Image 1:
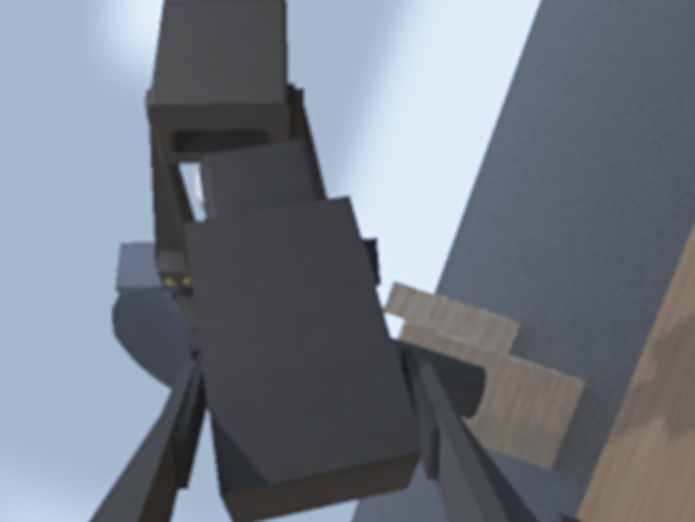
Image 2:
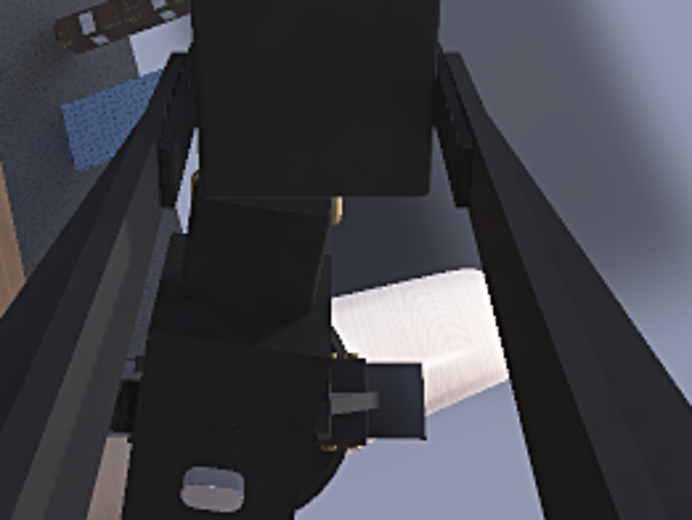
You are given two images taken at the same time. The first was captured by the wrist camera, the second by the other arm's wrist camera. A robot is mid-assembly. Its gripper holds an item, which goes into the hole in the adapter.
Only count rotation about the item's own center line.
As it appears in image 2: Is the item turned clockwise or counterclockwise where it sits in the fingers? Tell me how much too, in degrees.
0°
